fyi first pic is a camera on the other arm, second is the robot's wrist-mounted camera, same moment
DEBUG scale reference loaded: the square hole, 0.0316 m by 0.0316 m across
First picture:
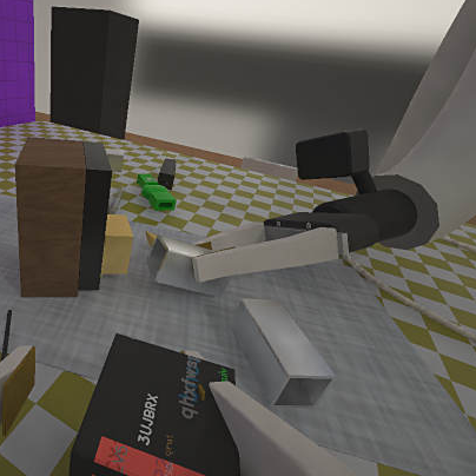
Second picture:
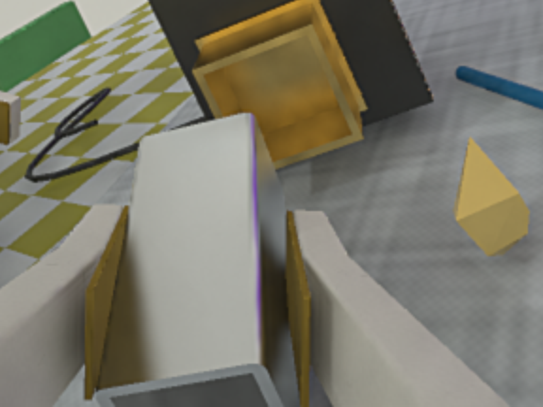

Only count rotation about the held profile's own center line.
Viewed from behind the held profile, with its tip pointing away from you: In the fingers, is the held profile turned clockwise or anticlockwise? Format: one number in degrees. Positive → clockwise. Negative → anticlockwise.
-17.9
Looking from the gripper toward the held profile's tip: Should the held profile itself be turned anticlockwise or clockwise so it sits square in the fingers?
Clockwise
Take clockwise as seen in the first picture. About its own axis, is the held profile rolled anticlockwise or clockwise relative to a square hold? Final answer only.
Clockwise
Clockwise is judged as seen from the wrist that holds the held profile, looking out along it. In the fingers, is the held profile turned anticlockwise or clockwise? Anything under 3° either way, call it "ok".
Anticlockwise
